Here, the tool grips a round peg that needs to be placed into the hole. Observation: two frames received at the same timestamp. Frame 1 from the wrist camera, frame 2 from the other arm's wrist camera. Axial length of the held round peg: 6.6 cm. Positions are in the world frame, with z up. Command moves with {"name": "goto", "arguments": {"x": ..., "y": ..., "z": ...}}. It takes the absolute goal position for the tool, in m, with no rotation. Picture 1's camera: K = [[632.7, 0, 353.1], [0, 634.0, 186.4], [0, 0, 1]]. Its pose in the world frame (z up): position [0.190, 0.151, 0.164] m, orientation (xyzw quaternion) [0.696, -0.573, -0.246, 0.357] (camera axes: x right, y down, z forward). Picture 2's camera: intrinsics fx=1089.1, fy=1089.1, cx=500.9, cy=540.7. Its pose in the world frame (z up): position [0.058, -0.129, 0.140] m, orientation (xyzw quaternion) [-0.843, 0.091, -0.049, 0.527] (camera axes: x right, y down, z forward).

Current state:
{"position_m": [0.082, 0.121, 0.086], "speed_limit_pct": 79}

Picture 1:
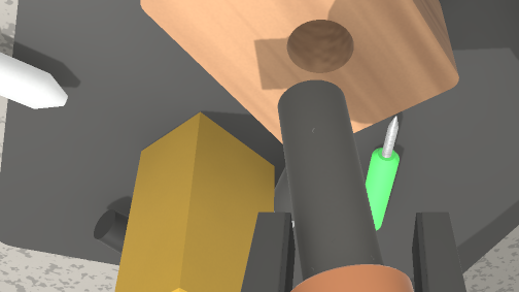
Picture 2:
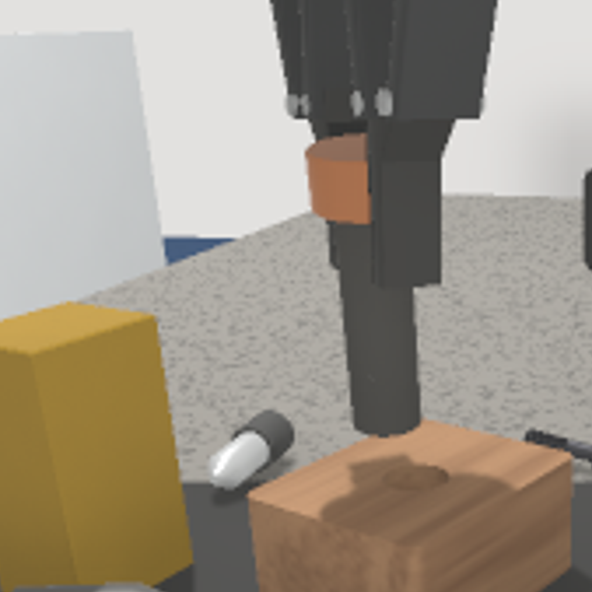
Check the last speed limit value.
79%
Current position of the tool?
[0.082, 0.121, 0.086]
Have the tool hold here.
{"name": "goto", "arguments": {"x": 0.082, "y": 0.121, "z": 0.086}}
